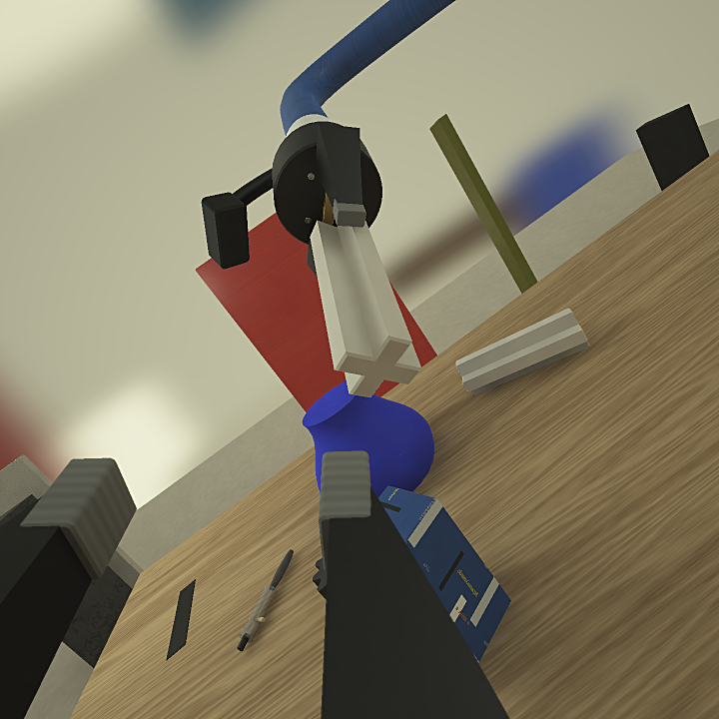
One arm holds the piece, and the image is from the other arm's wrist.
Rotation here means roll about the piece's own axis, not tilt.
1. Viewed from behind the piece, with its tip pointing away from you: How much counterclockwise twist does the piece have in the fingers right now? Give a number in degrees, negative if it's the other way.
17
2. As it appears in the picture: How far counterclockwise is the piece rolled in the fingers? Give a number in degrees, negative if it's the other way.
-17
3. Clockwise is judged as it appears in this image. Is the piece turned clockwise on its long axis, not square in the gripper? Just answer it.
yes
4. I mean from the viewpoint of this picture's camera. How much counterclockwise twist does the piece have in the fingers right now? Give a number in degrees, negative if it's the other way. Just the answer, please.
-17
